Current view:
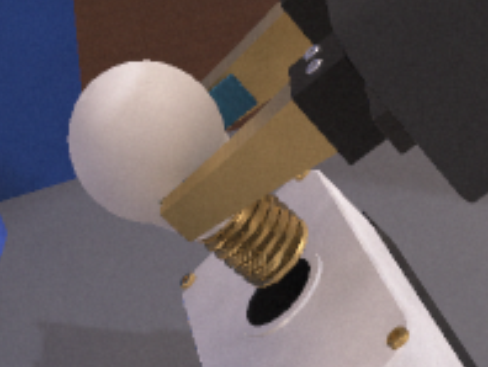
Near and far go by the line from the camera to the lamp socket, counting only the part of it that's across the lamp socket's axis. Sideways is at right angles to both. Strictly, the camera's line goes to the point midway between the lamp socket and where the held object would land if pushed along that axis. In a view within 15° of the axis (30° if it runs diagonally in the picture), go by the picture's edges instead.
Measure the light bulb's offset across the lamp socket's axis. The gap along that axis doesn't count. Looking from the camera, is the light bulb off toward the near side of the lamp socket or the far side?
Near side
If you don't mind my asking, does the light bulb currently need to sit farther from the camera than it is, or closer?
farther
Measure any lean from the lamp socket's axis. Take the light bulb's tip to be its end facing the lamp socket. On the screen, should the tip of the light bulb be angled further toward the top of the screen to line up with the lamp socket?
No
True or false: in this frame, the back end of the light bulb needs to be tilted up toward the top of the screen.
True
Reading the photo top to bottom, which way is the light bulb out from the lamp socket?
Toward the top
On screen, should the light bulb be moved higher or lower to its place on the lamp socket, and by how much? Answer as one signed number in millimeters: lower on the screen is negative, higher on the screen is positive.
-8.7 mm
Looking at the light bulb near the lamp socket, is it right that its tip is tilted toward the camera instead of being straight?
No
